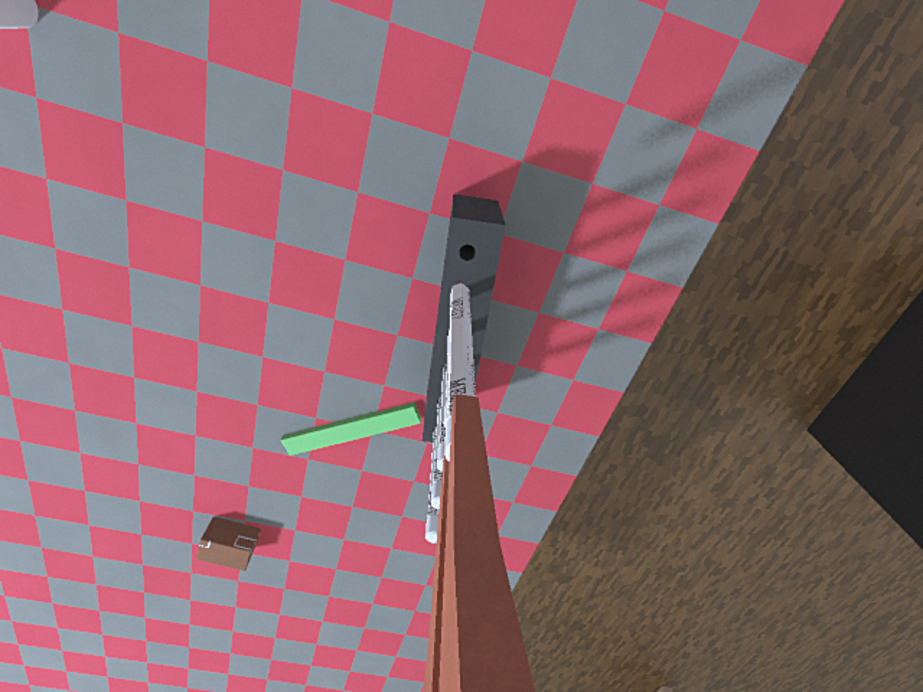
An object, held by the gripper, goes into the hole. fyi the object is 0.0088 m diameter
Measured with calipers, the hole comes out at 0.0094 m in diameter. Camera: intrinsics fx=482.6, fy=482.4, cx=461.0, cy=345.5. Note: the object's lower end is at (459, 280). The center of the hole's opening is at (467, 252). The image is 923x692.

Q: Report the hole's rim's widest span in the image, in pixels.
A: 17 px
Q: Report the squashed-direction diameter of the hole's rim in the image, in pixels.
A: 16 px
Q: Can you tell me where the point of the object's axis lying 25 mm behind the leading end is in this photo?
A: (459, 300)
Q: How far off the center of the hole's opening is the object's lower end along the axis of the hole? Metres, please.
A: 0.0405 m
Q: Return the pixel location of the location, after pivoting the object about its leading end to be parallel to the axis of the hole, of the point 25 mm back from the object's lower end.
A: (459, 302)
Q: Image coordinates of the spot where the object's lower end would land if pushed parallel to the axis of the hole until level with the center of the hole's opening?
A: (459, 253)
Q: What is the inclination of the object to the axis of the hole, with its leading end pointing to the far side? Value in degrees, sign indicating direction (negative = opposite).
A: 2
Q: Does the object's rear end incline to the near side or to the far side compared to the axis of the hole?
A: near side
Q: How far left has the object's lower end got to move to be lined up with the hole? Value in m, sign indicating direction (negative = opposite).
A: -0.0044
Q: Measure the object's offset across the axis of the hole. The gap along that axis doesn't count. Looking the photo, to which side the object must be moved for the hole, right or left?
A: Right
